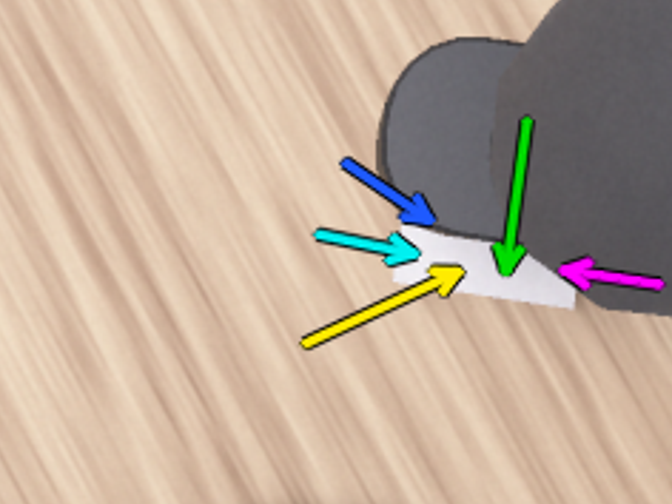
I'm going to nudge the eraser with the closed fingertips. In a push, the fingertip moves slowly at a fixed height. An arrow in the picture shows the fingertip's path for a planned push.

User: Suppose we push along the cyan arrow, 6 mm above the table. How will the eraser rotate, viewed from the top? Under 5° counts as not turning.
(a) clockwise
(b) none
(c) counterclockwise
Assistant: b
